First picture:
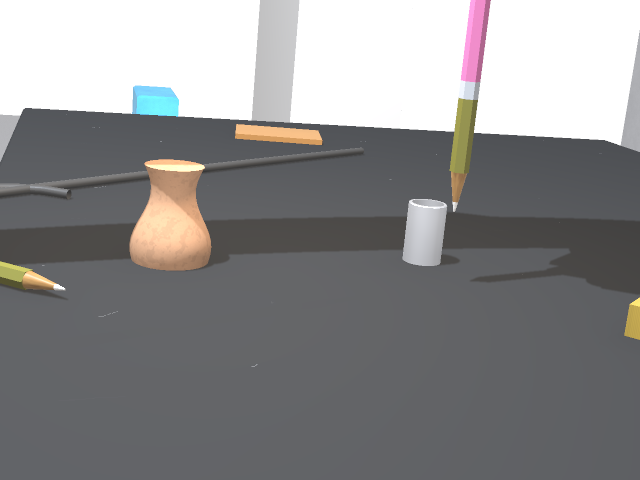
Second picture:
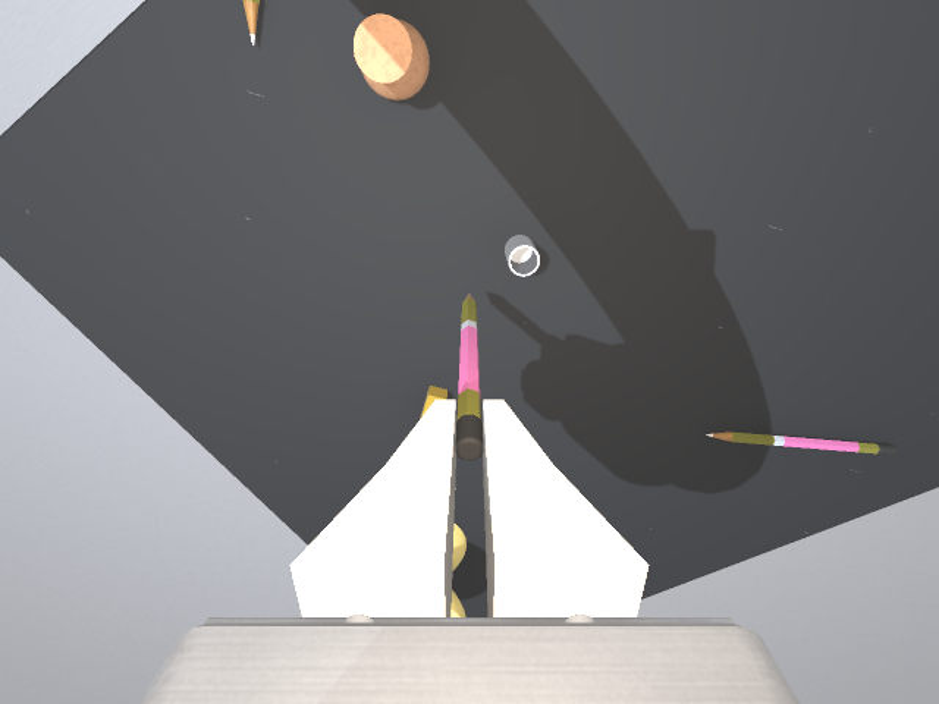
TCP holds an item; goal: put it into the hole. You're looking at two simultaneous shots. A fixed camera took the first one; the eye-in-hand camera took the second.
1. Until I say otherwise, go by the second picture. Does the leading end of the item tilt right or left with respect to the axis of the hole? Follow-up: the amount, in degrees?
0°

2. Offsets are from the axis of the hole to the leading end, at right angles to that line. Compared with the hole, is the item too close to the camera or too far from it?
Too far

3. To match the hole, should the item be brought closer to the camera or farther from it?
Closer

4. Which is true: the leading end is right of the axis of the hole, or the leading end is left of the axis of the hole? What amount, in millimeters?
Left, 33 mm
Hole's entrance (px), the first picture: (428,202)
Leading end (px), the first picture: (454,211)
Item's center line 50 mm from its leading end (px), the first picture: (468,94)
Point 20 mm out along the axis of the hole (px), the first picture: (433,160)
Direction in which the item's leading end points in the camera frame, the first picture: [-0.09, 0.96, 0.25]
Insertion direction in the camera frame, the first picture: [-0.09, 0.96, 0.25]
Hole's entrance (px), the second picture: (524,261)
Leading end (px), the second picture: (469,294)
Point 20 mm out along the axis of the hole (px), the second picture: (528,271)
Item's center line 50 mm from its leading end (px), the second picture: (469,328)
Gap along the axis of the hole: 4 mm
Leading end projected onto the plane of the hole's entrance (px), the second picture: (469,291)
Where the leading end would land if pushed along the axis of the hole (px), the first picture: (452,221)
